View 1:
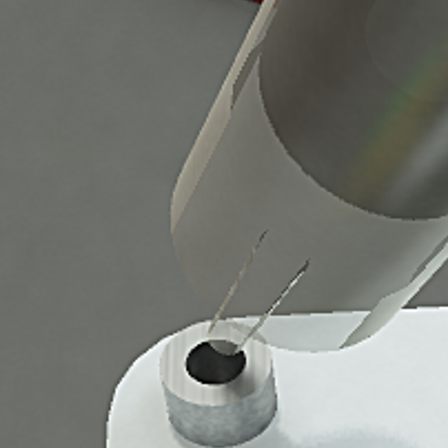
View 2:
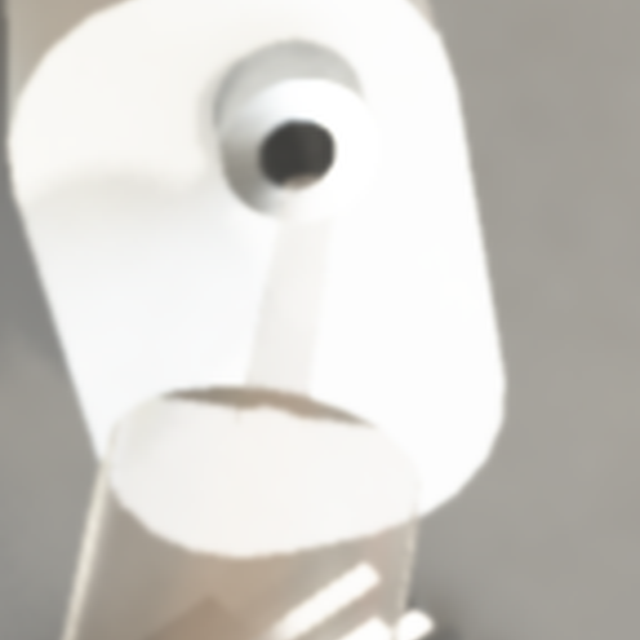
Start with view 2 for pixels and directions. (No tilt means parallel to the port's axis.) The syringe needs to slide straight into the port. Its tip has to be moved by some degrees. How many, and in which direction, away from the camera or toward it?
21 degrees, away from the camera.
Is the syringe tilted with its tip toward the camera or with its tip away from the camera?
It's tilted 21° with its tip toward the camera.
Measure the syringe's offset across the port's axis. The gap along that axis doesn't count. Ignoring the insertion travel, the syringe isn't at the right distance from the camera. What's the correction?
Bring it closer to the camera.
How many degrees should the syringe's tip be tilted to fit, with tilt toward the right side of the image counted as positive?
-18°
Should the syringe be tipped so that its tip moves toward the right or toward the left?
Its tip should move toward the left.
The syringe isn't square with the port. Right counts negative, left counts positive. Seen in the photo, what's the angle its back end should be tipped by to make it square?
-18°
